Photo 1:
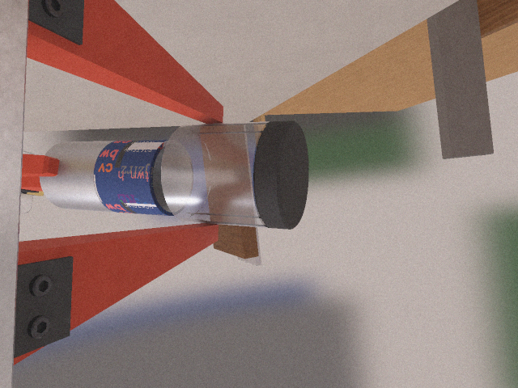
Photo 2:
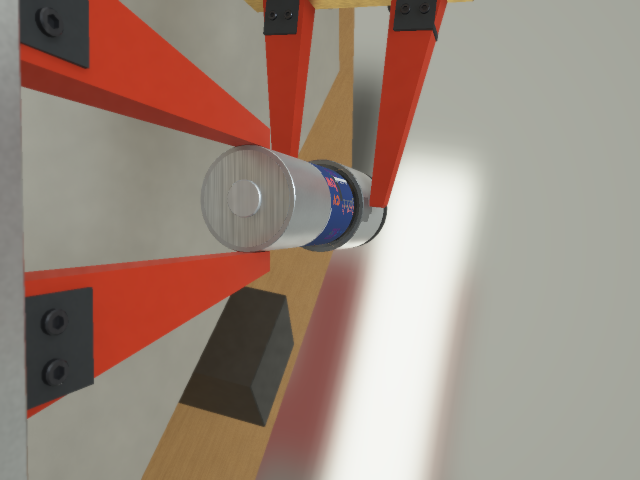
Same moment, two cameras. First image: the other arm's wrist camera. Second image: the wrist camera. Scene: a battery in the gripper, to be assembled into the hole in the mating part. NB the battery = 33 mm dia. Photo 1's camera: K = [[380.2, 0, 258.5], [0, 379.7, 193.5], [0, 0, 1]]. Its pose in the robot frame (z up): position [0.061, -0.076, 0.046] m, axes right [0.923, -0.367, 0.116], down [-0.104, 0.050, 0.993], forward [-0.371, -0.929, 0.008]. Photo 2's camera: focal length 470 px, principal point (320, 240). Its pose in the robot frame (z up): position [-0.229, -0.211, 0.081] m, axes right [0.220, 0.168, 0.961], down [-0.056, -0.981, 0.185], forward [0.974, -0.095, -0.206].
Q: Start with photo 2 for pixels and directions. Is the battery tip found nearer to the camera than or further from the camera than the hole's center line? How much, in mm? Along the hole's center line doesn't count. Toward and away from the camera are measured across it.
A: Nearer, 2.1 mm
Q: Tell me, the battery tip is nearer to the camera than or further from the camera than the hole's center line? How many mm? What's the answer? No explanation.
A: Nearer, 2.1 mm
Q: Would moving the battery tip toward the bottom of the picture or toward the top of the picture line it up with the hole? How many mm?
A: Up, 0.2 mm
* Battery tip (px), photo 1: (174, 178)
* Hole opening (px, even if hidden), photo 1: (189, 173)
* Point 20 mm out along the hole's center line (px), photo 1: (150, 172)
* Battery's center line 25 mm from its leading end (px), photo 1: (127, 176)
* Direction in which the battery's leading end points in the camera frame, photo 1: [0.93, 0.04, -0.37]
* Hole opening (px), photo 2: (319, 205)
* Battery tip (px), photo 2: (317, 206)
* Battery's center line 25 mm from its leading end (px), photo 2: (293, 203)
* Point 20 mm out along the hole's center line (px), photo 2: (301, 203)
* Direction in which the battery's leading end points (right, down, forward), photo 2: [0.35, -0.03, 0.94]
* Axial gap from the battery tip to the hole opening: 7.8 mm
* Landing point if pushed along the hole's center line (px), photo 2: (323, 206)
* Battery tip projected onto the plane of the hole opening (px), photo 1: (189, 178)
